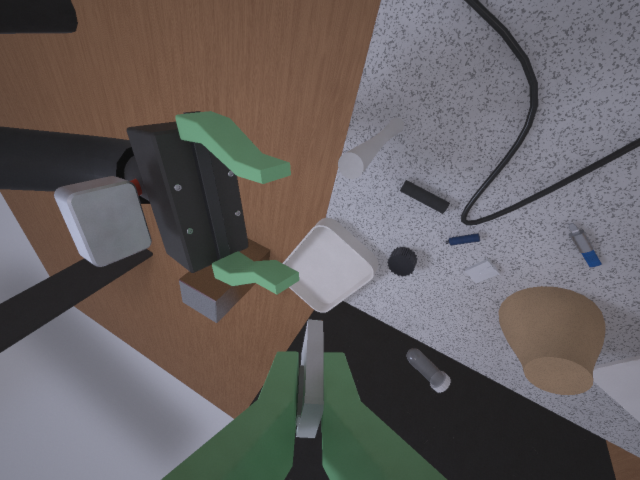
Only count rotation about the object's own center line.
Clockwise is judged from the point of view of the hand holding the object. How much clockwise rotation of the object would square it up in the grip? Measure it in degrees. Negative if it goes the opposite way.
-6
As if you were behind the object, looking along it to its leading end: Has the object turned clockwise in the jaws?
Yes
